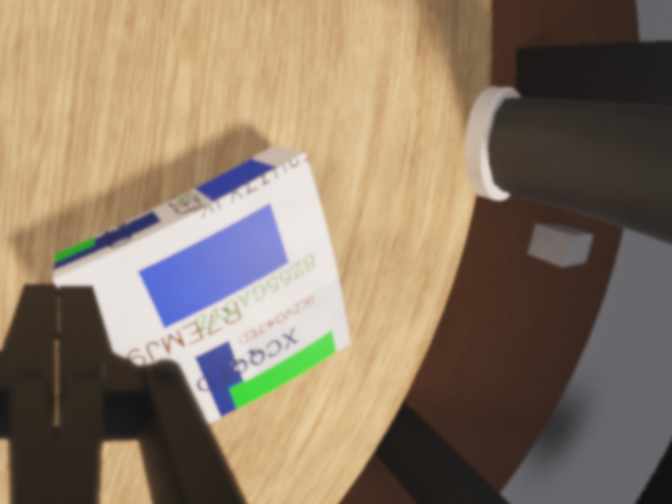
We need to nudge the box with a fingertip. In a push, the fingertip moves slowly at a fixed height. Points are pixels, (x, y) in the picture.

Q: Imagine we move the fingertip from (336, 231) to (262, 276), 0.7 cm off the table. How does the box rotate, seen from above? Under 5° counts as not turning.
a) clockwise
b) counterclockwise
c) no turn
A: c
